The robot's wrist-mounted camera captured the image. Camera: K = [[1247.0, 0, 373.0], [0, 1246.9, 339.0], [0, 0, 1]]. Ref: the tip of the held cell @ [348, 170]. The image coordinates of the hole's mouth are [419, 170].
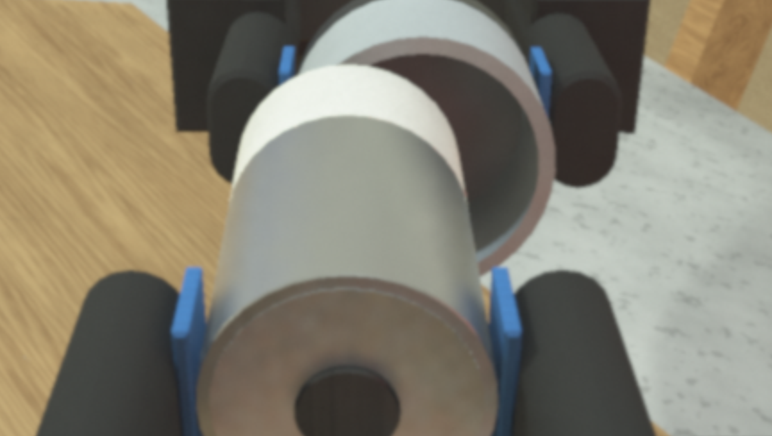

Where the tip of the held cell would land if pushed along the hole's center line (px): [348, 167]
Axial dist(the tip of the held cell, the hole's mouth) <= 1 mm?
Yes
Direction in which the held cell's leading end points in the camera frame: [-0.01, -0.54, 0.84]
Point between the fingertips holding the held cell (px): [347, 342]
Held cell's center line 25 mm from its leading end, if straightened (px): [346, 241]
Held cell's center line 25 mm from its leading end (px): [348, 249]
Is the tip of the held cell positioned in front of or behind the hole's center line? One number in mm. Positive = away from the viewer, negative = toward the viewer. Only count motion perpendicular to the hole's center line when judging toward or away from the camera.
-1.0
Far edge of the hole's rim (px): [422, 277]
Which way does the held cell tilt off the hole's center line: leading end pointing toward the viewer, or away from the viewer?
Toward
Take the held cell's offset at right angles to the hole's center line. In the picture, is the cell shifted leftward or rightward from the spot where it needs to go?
It's shifted leftward.
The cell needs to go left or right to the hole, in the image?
Right
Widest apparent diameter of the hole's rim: 239 px
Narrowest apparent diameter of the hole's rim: 222 px
